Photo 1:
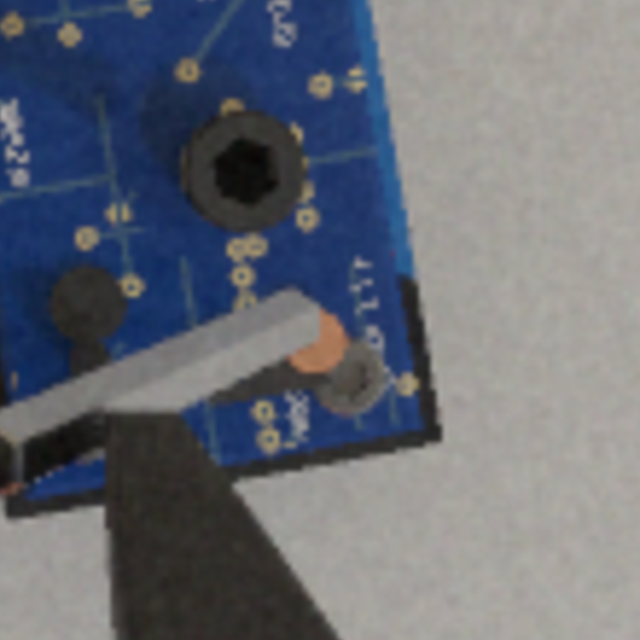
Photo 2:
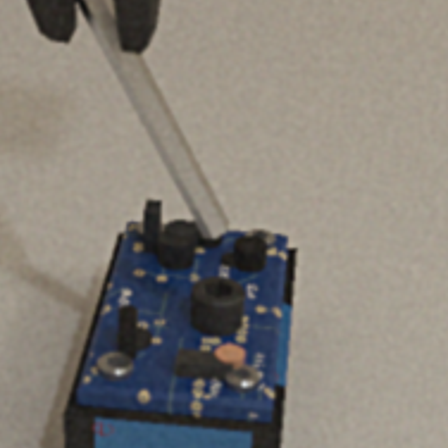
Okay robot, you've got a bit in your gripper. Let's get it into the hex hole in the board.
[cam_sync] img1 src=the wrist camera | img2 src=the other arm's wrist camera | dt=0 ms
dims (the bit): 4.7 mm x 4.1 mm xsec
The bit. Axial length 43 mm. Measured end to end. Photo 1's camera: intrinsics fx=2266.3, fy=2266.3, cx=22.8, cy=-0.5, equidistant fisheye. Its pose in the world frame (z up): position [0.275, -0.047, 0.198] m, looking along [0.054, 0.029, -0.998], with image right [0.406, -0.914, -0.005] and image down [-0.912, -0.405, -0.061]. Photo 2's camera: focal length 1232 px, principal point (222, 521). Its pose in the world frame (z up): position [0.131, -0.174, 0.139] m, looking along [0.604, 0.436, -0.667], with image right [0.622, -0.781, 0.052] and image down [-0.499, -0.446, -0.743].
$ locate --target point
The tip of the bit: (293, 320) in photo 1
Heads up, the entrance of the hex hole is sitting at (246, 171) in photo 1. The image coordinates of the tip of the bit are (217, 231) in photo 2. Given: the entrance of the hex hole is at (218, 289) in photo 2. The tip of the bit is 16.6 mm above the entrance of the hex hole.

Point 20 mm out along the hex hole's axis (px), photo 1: (274, 176)
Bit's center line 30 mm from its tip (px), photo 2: (126, 60)
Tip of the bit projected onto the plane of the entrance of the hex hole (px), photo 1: (268, 303)
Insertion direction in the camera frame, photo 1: [0.00, 0.06, 1.00]
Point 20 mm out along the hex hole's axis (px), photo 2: (224, 182)
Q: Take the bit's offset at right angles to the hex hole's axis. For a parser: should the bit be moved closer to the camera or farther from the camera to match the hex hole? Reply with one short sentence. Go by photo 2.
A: It should be moved farther from the camera.
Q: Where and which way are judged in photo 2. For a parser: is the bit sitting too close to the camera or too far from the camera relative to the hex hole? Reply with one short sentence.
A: It is too close to the camera.
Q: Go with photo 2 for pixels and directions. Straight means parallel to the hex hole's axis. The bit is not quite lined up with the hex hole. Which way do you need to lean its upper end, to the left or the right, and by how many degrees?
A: To the right, 29°
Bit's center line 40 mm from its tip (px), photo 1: (11, 449)
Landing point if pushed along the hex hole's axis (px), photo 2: (212, 321)
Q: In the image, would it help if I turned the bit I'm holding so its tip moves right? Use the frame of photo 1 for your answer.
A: No
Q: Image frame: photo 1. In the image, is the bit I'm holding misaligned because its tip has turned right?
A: Yes
